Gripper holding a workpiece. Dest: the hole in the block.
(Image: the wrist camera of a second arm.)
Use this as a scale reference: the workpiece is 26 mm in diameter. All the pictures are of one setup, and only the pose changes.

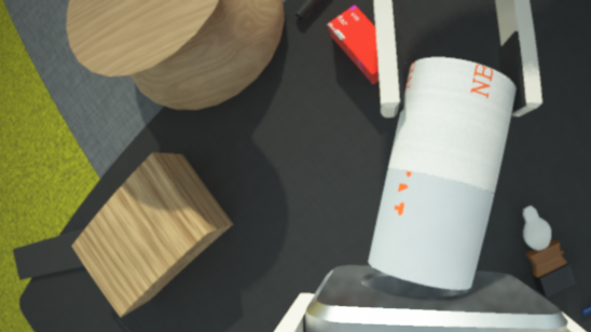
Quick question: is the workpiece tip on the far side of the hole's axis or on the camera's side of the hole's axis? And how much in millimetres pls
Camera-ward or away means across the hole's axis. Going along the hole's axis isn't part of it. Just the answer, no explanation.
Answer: 7.3 mm to the camera's side
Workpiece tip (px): [419, 274]

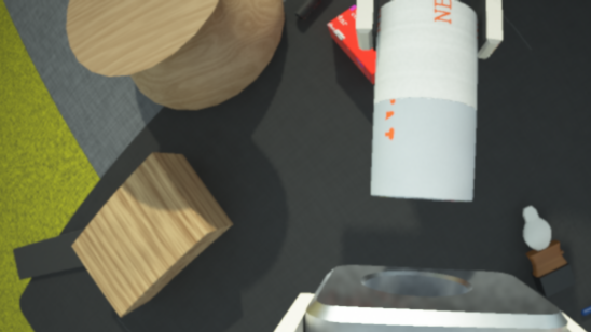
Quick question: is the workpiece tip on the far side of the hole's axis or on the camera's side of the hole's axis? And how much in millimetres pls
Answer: 0.5 mm to the camera's side
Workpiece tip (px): [421, 198]

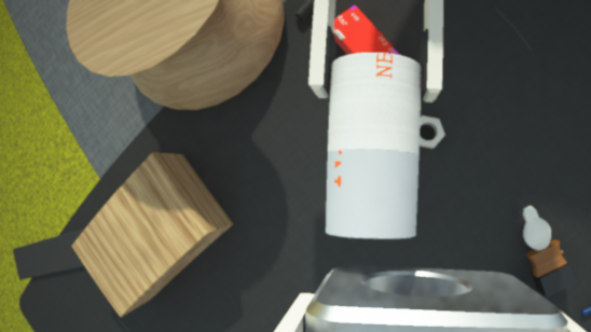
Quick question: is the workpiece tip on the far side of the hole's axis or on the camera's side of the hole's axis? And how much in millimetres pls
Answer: 12.2 mm to the far side
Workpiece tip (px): [370, 234]

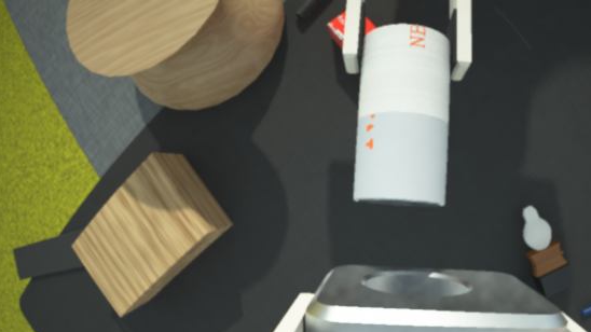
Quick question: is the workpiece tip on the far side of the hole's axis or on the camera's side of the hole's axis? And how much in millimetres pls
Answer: 11.6 mm to the far side
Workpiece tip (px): [398, 203]

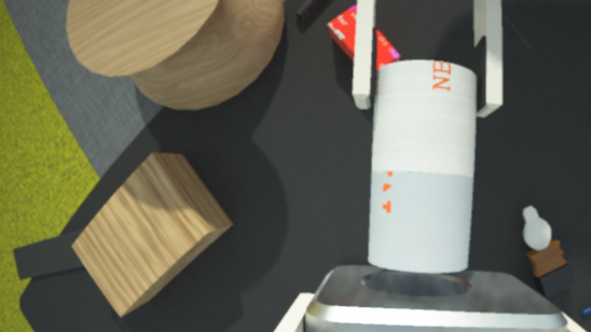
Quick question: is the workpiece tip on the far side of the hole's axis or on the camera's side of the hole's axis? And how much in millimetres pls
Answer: 0.0 mm
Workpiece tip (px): [417, 263]

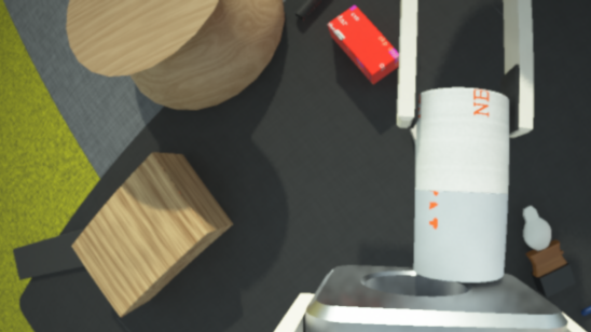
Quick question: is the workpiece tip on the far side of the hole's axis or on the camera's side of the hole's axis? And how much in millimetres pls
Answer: 10.3 mm to the far side
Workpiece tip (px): [458, 272]

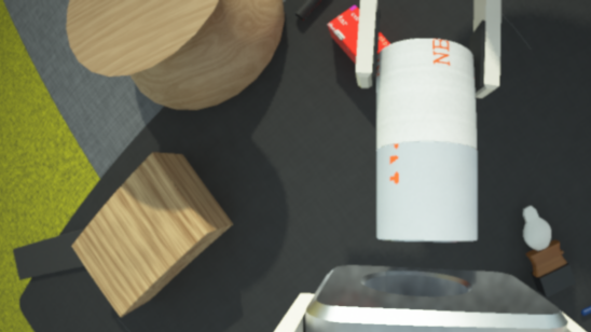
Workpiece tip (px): [427, 239]

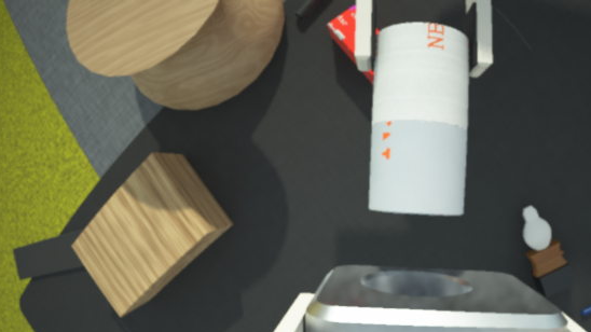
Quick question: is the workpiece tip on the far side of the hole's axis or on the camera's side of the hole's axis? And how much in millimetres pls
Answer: 7.7 mm to the far side
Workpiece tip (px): [415, 211]
